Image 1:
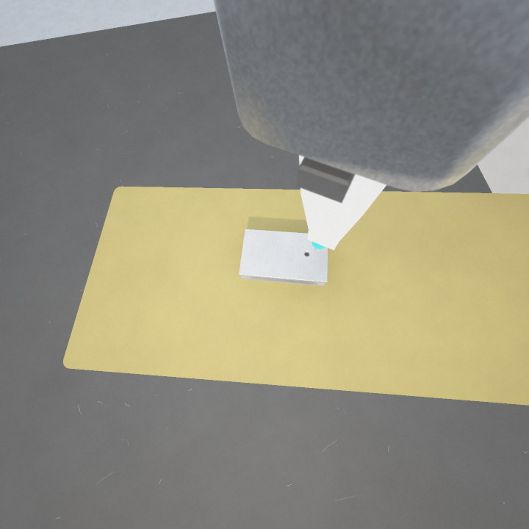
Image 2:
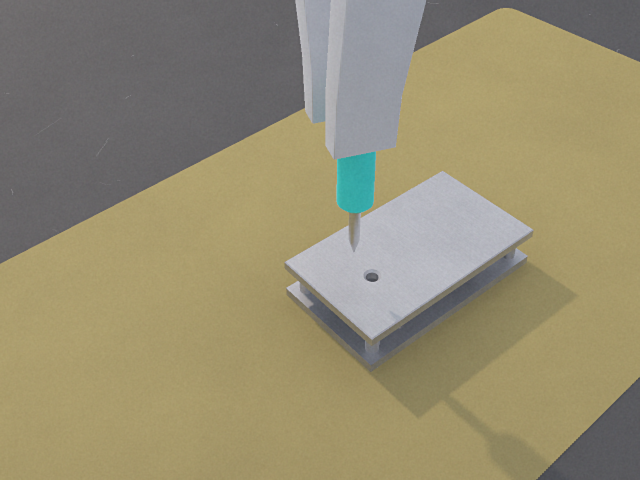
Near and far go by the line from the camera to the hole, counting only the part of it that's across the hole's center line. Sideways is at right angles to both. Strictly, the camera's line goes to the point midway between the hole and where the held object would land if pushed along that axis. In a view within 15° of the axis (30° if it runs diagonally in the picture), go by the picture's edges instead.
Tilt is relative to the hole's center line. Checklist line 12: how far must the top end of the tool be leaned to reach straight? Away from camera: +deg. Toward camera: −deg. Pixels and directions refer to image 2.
-2°
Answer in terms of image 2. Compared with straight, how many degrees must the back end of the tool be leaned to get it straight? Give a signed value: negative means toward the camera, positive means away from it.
-2°
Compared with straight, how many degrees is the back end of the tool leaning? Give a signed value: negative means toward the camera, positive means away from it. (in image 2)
+2°
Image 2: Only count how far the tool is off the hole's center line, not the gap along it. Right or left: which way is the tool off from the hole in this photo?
It's off to the left.
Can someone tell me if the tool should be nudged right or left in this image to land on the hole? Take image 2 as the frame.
It should be nudged right.
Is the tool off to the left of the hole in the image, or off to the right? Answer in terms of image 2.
It's off to the left.
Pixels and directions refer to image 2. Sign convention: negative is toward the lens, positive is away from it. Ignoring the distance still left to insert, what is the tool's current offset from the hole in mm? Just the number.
-2.5
